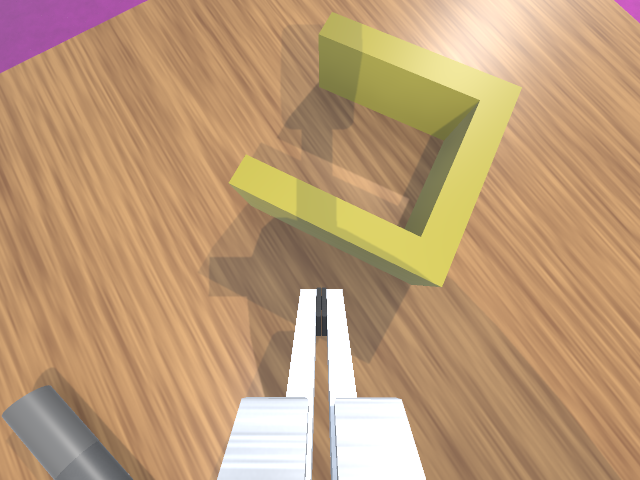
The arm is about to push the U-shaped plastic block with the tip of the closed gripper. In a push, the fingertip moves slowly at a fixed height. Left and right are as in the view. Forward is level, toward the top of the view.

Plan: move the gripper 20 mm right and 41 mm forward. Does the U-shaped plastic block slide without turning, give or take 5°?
Yes

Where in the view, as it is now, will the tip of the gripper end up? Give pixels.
(359, 219)
